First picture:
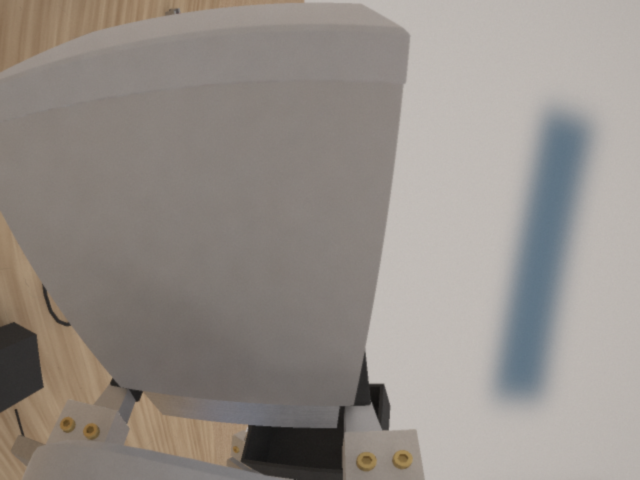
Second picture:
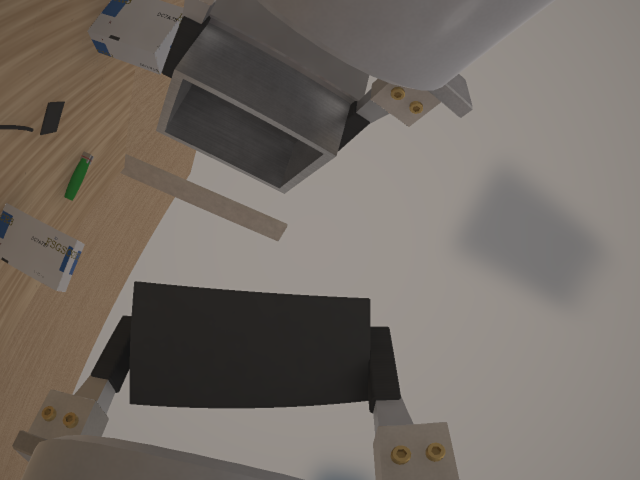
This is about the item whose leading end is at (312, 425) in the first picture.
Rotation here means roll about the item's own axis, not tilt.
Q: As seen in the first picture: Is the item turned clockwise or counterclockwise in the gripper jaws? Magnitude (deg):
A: counterclockwise, 24°
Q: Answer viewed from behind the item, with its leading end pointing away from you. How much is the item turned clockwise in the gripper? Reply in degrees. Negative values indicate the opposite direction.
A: 24
